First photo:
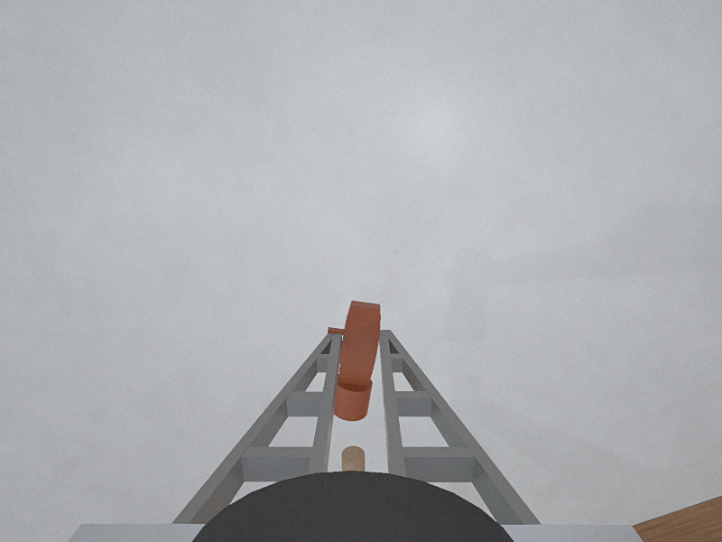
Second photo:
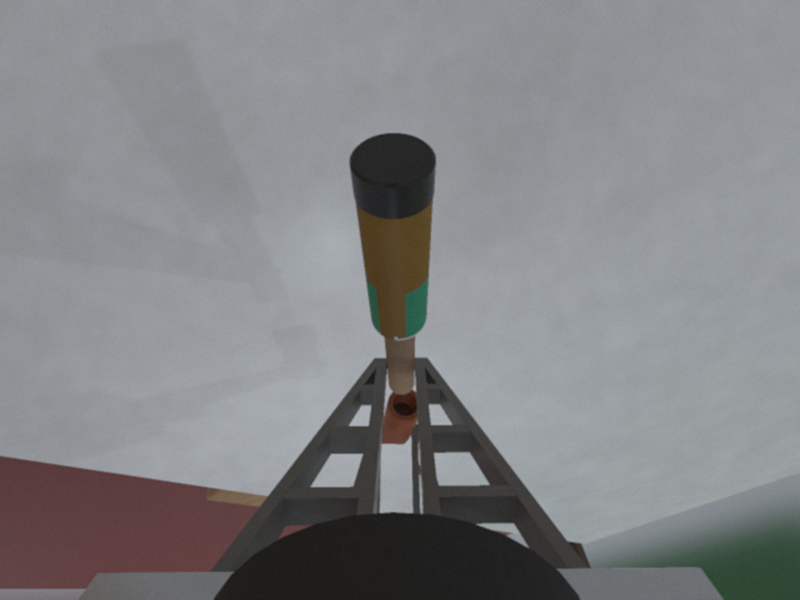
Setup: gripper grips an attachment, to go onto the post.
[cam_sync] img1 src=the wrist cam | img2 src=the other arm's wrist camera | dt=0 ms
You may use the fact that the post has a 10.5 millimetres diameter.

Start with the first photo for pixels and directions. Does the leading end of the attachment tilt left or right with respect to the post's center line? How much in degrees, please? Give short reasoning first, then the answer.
Leading end at (349, 409)
30 mm back along its center line: (359, 347)
If it were straight, that would be at (348, 346)
The difference has a component of 10.9 px right
At about 2.44 px/mm, that's 10.9 / 2.44 = 4.5 mm
Its rear end leans asin(4.5 / 30) = 9° that way, so its leading end points left
Final answer: Left, 9°

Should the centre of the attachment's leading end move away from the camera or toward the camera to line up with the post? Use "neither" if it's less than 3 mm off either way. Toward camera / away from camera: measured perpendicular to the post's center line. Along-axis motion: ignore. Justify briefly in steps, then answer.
The first photo: leading end at (349, 409), post at (353, 454)
The second photo: leading end at (405, 403), post at (401, 382)
Let g be the gap along the axis, d the offset away from the first photo's camera, and s the offset to the right in the first photo
s ≈ -1.3 mm
In the first photo it looks 17.4 mm out along the axis: 0.75 g + 0.66 d = 17.4
In the second photo it looks 9.5 mm out along the axis: 0.42 g - 0.9 d - 0.07 s = 9.5
Solving: g = 23.0 mm, d = 0.3 mm
Final answer: neither

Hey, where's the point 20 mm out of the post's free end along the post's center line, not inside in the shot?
(352, 415)

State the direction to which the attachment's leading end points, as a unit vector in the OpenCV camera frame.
[-0.14, 0.95, 0.28]

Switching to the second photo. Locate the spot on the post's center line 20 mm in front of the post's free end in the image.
(402, 401)

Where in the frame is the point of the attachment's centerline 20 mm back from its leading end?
(399, 419)

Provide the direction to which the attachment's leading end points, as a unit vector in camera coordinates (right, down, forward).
[0.13, -0.58, -0.80]

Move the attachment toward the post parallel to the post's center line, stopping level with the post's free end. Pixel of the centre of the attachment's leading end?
(404, 381)

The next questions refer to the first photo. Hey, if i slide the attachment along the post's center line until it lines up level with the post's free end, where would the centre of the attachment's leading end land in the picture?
(350, 453)

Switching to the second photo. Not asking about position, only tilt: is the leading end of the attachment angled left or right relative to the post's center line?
Right
